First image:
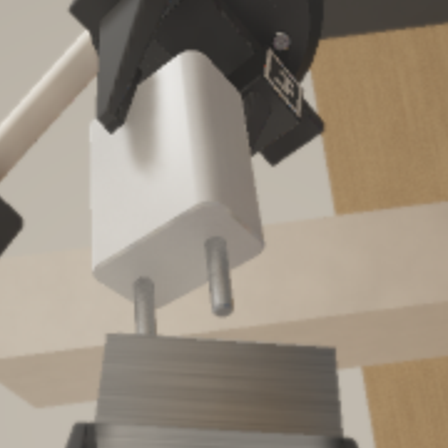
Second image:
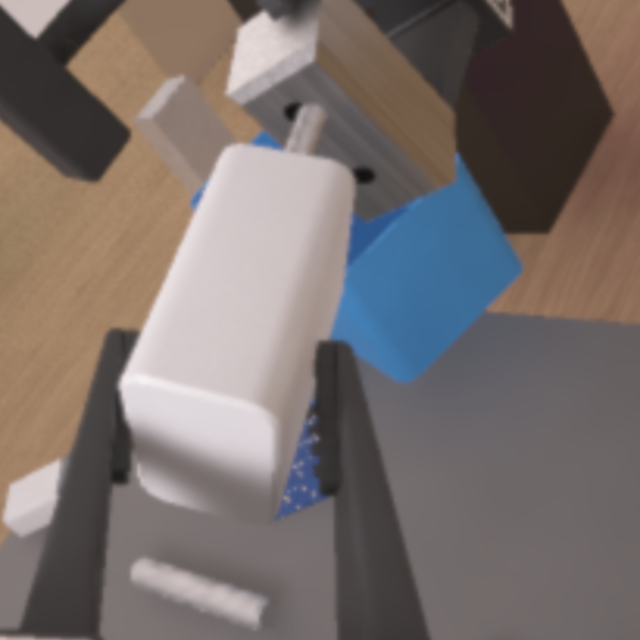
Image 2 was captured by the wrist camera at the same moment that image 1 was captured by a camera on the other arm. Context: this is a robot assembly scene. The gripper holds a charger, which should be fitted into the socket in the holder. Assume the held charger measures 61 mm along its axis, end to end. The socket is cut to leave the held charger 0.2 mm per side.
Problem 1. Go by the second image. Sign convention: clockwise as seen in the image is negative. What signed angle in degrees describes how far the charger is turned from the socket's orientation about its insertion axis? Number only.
-41.1
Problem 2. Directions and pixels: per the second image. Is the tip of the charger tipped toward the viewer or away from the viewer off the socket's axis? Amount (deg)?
away, 1.0°
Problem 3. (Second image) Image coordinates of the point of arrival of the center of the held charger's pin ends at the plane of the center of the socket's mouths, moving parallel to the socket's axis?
[313, 128]
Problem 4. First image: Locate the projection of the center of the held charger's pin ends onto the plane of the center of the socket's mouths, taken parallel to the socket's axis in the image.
[182, 359]
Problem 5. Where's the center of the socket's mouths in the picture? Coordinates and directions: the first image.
[208, 360]
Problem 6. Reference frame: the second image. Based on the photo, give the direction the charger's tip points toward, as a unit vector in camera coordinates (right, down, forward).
[0.32, -0.75, 0.58]
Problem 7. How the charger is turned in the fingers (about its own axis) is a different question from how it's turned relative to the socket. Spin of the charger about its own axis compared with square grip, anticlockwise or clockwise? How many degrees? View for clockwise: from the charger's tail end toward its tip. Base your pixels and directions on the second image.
anticlockwise, 5.7°
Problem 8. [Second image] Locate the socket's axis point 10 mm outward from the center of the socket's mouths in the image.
[326, 185]
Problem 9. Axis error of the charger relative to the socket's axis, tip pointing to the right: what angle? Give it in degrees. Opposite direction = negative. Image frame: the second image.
9.4
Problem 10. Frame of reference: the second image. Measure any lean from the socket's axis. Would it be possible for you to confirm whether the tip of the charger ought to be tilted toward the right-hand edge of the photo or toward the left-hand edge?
It ought to be tilted toward the left-hand edge.
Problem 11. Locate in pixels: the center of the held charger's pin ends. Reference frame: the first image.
[184, 332]
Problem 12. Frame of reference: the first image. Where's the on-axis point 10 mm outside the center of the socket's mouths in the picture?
[209, 320]
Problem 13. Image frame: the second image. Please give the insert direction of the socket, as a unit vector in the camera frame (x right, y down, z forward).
[0.16, -0.79, 0.59]
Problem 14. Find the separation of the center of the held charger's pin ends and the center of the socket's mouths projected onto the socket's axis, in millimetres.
6.7 mm
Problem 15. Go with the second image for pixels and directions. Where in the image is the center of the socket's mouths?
[330, 145]
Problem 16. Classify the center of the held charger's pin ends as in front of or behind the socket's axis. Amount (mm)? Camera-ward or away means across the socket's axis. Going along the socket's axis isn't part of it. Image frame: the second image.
in front, 3.7 mm
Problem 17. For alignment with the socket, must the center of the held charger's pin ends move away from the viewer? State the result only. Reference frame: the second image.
yes
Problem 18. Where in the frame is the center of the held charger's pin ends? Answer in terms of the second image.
[311, 155]
